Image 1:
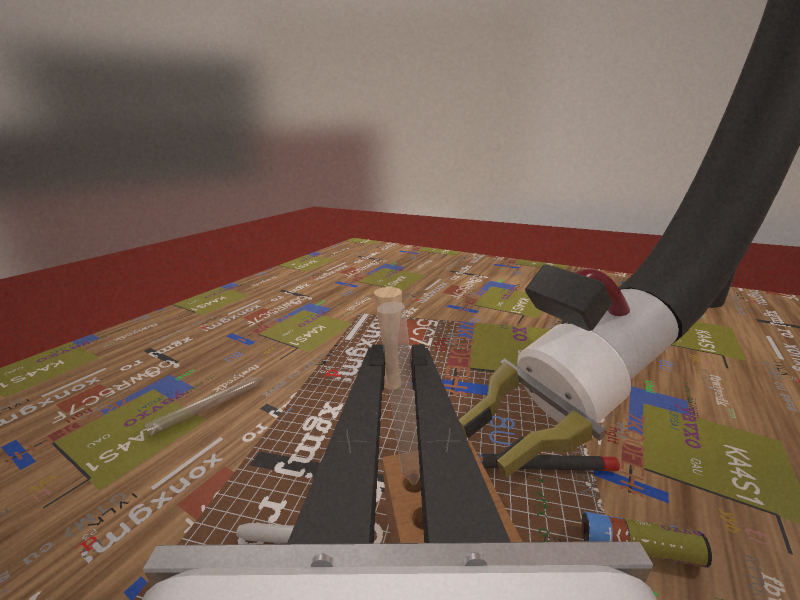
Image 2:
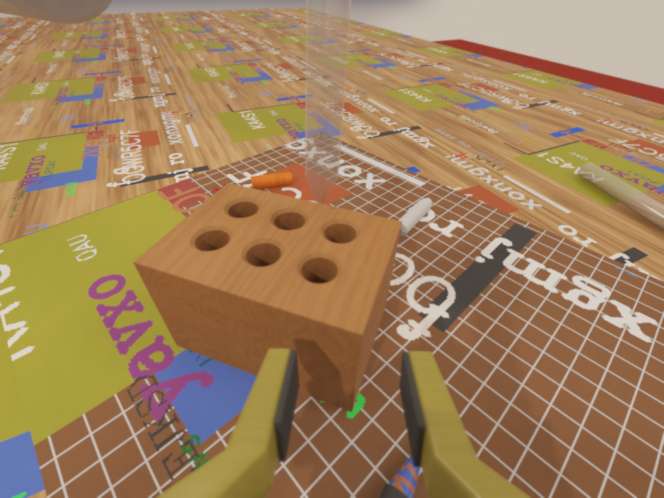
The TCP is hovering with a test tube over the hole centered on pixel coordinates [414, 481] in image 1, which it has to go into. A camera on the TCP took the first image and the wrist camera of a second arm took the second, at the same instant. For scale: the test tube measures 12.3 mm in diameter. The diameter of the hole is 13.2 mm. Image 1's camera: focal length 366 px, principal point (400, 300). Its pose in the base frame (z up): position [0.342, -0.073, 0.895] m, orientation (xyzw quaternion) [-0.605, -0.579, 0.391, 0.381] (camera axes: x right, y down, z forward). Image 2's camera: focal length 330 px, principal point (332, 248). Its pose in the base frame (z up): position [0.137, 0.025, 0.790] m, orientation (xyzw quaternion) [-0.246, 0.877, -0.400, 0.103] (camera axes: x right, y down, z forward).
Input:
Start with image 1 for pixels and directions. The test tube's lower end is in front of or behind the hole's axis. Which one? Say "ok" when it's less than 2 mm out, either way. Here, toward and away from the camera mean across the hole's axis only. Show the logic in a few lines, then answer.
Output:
Image 1: bottom at (414, 482), hole at (414, 481)
Image 2: bottom at (320, 201), hole at (340, 230)
Let g be the gap along the axis, d the offset away from image 1's camera, and s the offset to the right in image 1
s ≈ 0.0 mm
In image 1 it looks -0.7 mm out along the axis: 0.64 g + 0.77 d = -0.7
In image 2 it looks 11.1 mm out along the axis: 0.79 g - 0.31 d - 0.53 s = 11.1
Solving: g = 10.3 mm, d = -9.5 mm
So: in front

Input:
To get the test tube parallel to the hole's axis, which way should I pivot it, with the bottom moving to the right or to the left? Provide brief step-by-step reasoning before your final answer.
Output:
Bottom at (414, 482)
50 mm back along its center line: (404, 412)
If it were straight, that would be at (412, 411)
The difference has a component of 7.8 px to the left
At about 1.99 px/mm, that's 7.8 / 1.99 = 3.9 mm
Its rear end leans asin(3.9 / 50) = 4° that way, so its bottom points to the right
So: left
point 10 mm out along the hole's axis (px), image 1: (413, 468)
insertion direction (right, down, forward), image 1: [0.03, 0.91, 0.40]
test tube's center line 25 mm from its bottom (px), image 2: (323, 138)
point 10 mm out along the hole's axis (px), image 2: (341, 209)
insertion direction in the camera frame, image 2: [-0.02, 0.75, 0.66]
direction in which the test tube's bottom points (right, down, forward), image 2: [-0.06, 0.79, 0.61]
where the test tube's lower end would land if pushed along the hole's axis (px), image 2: (320, 222)
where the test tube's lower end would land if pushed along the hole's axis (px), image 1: (414, 495)

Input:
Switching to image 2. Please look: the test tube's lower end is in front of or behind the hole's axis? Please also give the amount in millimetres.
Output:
behind, 5.2 mm

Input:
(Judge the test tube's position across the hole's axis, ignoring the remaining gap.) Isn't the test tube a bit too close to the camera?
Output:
No
